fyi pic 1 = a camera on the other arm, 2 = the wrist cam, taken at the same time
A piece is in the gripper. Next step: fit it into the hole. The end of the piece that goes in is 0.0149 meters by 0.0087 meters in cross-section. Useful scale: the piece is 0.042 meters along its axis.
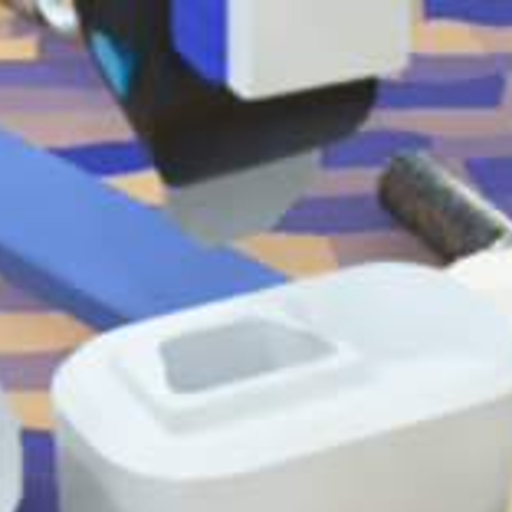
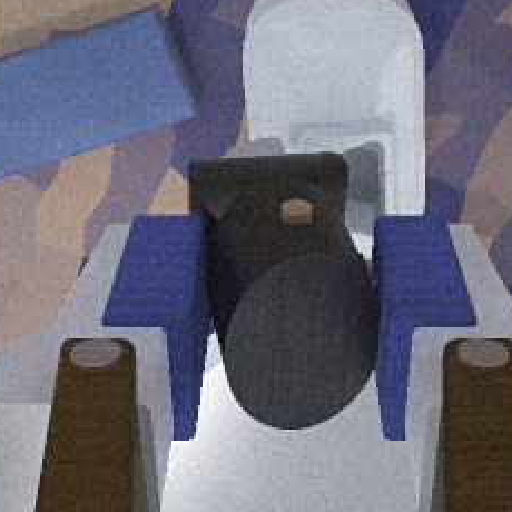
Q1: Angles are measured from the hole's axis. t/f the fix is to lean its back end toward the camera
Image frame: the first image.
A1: false

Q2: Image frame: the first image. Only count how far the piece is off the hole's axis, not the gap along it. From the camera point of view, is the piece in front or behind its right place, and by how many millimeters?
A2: Behind, 17.6 mm

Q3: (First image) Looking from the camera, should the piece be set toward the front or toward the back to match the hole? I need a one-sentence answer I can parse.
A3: It should be set toward the front.

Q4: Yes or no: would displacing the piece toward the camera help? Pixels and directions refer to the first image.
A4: Yes

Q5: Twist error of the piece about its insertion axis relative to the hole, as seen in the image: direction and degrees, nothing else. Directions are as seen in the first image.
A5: clockwise 6°

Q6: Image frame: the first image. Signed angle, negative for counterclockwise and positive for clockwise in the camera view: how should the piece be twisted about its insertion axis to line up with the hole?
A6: -6°
